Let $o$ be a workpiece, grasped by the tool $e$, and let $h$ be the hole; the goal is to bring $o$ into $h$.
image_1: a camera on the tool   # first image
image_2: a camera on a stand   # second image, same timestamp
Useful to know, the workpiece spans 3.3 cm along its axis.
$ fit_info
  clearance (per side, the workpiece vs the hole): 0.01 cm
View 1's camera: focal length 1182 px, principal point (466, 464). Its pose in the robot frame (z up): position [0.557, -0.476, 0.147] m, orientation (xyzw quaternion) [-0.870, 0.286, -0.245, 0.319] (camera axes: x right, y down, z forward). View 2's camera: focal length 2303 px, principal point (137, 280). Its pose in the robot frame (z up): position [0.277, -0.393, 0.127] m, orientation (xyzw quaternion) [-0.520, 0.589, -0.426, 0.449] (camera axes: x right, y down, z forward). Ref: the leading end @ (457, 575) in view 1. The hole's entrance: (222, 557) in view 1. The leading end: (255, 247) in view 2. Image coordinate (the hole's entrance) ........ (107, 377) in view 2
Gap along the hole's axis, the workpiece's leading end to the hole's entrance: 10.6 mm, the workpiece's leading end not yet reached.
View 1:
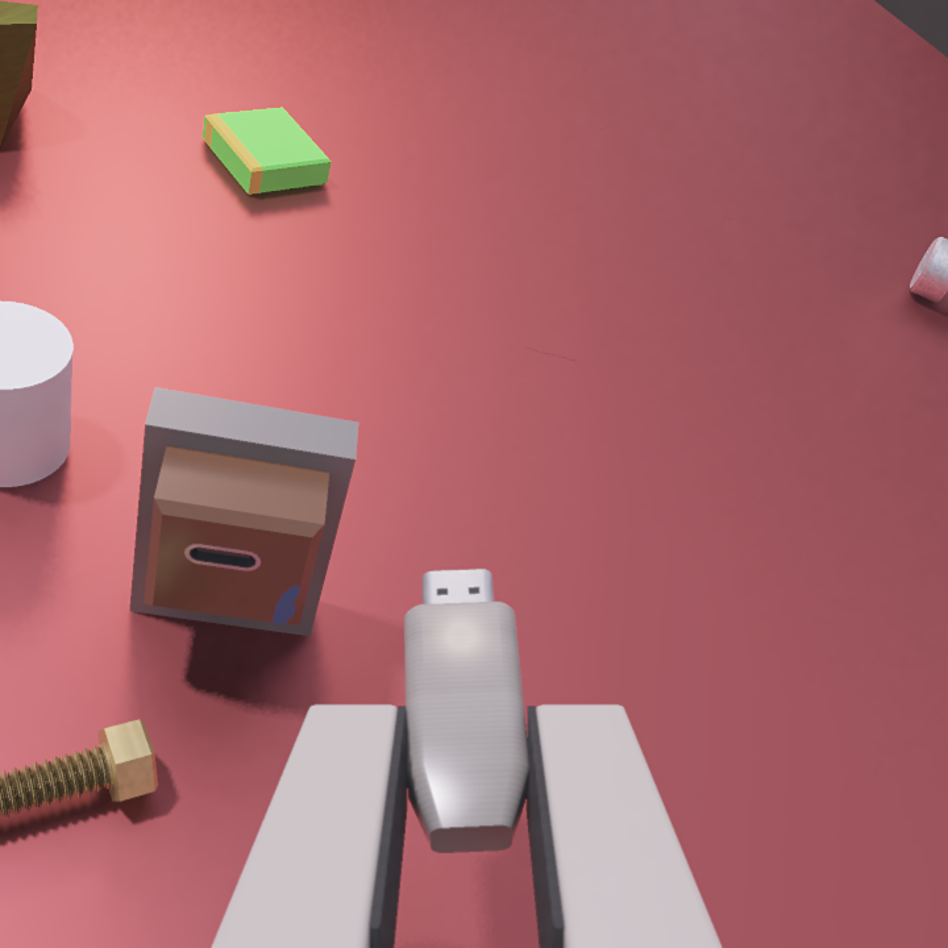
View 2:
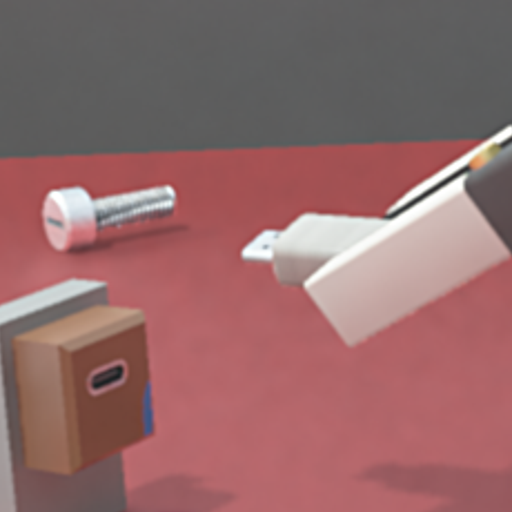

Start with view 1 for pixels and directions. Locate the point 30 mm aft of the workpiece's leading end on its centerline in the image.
(469, 809)

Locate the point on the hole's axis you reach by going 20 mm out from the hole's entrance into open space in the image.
(200, 687)

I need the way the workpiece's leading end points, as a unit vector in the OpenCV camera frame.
[-0.05, -0.71, 0.70]

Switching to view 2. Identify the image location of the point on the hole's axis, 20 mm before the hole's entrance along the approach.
(210, 391)

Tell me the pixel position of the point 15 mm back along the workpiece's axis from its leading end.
(335, 253)

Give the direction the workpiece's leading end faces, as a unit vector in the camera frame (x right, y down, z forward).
[-0.81, -0.08, 0.59]

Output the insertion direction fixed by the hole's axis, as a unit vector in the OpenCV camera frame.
[-0.78, -0.08, 0.62]

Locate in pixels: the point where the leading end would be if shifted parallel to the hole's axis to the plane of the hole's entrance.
(203, 242)

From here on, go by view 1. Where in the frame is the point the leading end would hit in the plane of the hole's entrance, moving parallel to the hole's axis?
(456, 510)

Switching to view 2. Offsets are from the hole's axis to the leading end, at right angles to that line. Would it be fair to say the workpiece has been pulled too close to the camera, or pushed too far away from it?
pushed

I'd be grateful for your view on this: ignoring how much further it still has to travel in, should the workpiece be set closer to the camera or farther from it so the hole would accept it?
closer

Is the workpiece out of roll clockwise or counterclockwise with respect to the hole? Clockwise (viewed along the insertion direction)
counterclockwise

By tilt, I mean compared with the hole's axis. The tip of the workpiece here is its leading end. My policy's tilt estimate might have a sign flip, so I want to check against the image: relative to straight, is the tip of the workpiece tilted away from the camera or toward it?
The tip is tilted toward the camera.

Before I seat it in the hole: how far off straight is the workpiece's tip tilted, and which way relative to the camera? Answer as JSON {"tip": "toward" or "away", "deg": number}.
{"tip": "toward", "deg": 2}

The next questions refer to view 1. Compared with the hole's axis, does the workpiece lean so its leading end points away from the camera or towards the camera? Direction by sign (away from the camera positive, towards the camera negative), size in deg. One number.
-1

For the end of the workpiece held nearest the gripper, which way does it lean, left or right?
right
